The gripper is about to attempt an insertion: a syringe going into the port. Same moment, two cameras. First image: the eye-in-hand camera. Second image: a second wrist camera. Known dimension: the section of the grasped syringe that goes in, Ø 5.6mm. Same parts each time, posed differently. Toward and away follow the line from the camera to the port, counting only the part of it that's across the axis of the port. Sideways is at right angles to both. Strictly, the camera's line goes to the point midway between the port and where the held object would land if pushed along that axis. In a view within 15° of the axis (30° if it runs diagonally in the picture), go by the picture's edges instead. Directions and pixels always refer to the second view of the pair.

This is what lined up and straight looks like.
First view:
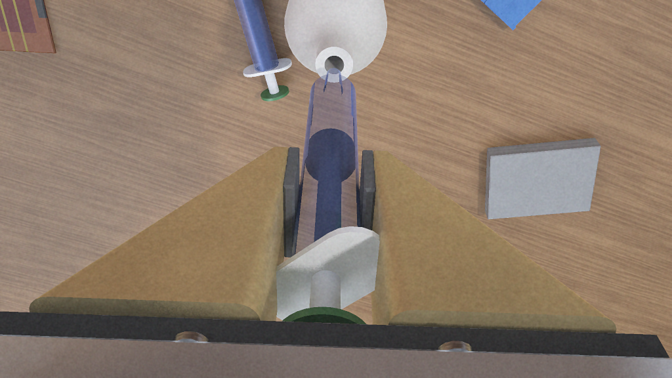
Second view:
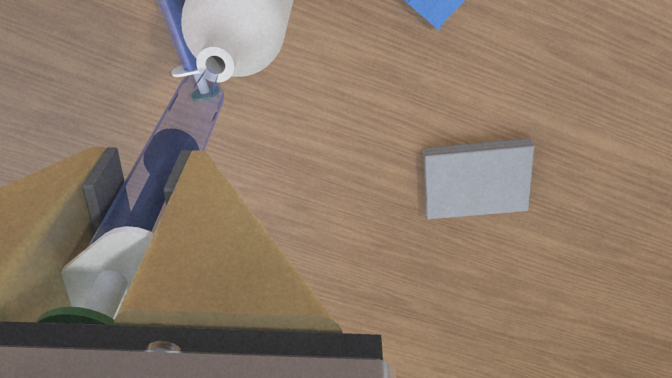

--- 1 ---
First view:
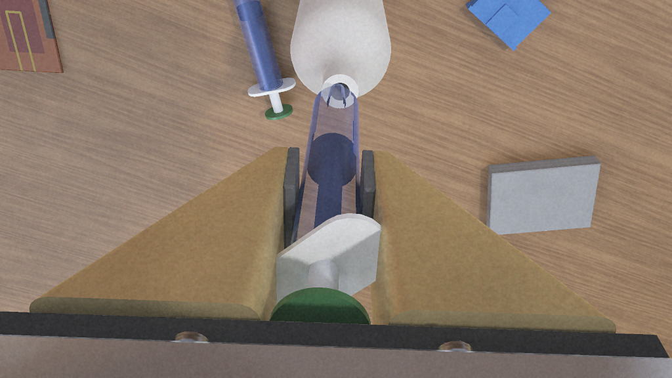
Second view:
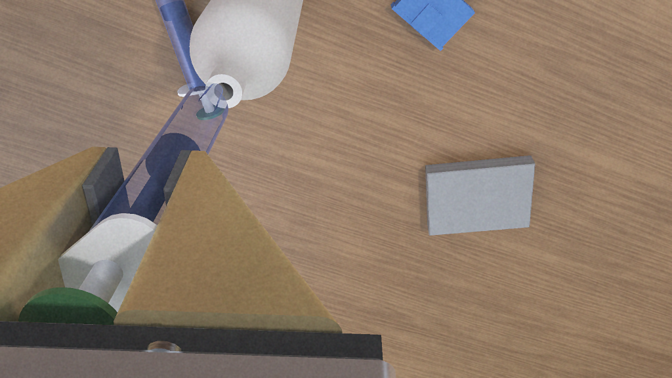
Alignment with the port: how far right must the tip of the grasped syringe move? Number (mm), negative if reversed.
2

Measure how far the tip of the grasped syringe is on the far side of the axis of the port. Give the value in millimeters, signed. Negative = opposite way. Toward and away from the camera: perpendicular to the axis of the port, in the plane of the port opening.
-3

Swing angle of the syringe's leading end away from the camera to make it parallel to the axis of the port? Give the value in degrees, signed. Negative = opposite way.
-3
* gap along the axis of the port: 7 mm

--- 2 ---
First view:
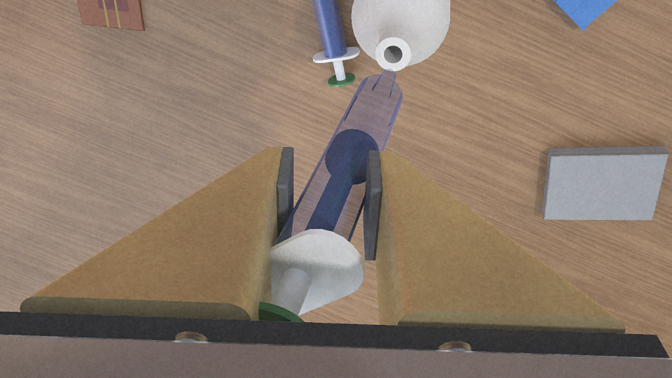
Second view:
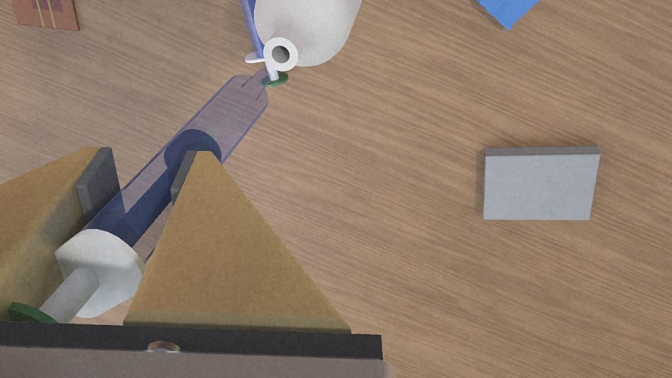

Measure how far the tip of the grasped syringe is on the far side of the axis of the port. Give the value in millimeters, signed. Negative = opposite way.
-2
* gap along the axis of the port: 22 mm
